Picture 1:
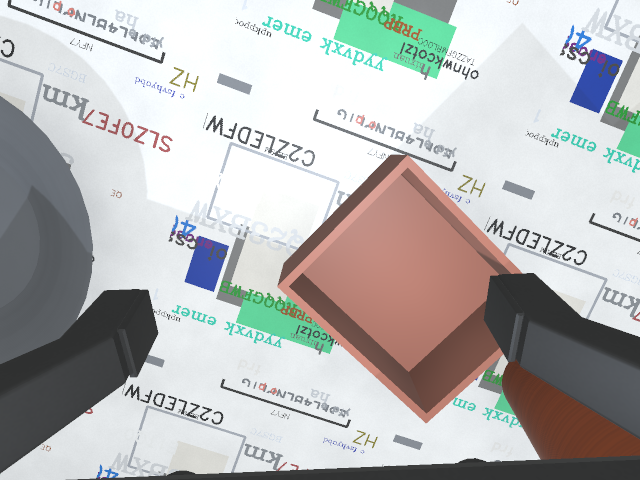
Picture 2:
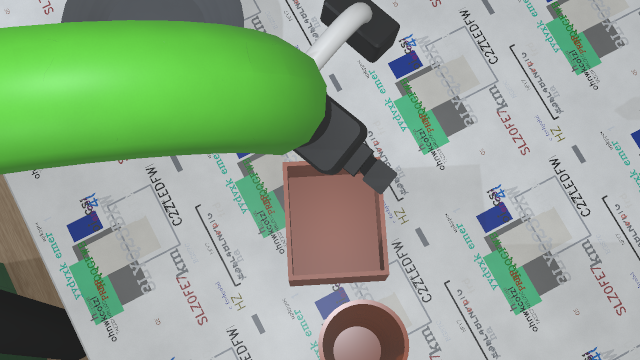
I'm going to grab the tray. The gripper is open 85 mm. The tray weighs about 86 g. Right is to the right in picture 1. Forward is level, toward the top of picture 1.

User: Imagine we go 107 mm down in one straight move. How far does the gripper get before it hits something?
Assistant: All the way
